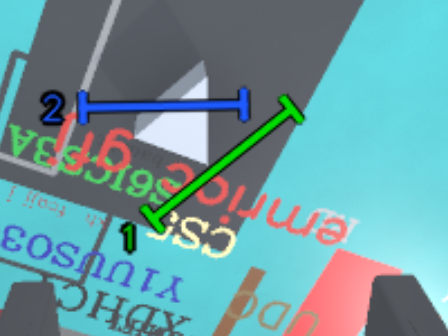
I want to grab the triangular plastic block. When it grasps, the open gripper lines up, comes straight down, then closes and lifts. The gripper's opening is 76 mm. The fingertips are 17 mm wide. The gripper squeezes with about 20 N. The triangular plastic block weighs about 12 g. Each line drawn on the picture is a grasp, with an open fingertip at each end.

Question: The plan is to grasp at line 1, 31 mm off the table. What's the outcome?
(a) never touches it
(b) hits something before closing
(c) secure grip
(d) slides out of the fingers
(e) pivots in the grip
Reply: a
